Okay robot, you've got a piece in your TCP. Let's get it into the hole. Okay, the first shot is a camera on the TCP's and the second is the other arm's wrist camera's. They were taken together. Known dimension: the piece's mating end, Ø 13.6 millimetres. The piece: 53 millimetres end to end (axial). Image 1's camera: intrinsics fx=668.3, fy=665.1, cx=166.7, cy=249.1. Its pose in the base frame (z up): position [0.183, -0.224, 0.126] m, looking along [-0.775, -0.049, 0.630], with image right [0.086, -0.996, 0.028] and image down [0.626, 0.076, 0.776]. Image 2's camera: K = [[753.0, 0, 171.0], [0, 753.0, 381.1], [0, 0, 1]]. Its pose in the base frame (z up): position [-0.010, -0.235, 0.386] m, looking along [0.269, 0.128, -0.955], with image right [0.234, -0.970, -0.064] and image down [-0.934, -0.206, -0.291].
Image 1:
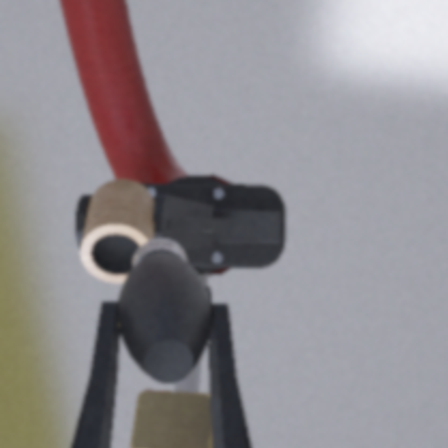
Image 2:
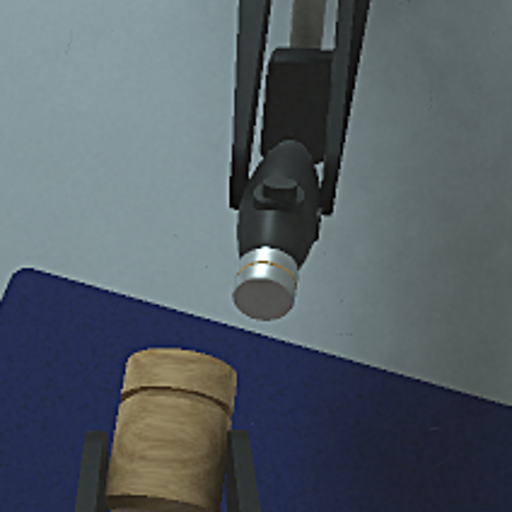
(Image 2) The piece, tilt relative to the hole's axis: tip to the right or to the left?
Left

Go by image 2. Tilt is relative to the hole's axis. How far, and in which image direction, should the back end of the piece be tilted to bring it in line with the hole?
4° to the left

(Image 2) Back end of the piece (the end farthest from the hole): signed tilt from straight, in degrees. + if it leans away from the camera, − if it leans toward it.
17°

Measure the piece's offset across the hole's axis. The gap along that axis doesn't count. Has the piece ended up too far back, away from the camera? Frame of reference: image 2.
Yes

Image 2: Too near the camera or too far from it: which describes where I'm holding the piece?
Too far from it.
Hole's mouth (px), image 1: [116, 254]
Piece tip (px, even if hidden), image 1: [160, 263]
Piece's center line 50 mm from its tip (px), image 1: [167, 354]
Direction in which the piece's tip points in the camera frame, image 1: [-0.04, -0.31, 0.95]
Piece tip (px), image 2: [262, 300]
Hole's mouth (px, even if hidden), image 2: [182, 371]
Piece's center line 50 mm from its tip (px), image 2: [289, 161]
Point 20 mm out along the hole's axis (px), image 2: [196, 278]
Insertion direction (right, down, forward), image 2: [-0.14, 0.93, -0.34]
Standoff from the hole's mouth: 24.0 mm
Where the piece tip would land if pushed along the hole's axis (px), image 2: [250, 404]
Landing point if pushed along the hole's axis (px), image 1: [161, 212]

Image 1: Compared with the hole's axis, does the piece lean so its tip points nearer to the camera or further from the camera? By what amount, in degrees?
Further, 18 degrees

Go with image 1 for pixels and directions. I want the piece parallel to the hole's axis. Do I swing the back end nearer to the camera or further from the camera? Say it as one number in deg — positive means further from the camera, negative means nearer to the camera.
18
